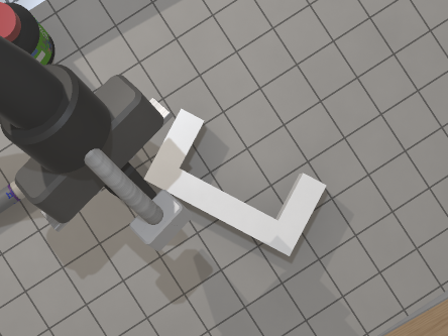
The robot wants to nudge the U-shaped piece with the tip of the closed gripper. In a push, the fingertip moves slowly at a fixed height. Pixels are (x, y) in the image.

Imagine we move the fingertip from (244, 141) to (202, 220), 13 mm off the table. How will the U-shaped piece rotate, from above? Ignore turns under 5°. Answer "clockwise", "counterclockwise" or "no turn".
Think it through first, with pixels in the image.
In the image, it goes mostly down.
The center of mass is at (229, 192).
The push's line passes left of the center of mass.
Pushing down, left of the center of mass, turns it counterclockwise.
Answer: counterclockwise
